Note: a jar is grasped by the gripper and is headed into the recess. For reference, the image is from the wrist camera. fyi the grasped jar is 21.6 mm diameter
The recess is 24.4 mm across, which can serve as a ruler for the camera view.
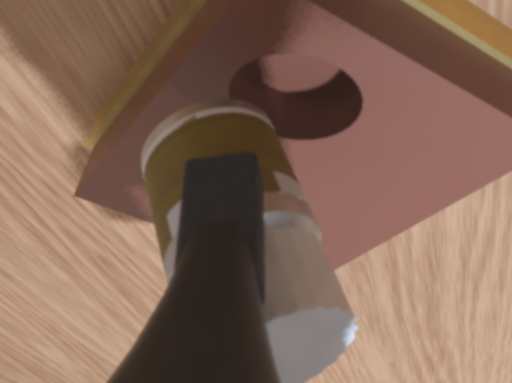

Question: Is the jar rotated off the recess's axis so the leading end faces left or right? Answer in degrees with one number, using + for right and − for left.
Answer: -24
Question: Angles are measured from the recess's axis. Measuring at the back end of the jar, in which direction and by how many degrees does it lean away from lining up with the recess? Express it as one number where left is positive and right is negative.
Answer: -24°
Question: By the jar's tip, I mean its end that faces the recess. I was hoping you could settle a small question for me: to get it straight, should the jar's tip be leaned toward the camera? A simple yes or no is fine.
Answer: Yes
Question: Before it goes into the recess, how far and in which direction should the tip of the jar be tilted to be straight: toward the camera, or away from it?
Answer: 12° toward the camera
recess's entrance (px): (295, 100)
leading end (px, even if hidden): (207, 140)
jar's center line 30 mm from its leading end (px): (259, 296)
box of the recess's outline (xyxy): [228, 53, 362, 140]
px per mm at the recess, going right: 5.5
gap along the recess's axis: 11.2 mm
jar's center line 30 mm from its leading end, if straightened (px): (160, 324)
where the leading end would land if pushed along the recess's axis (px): (220, 90)
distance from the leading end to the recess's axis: 13.6 mm
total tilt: 27 degrees
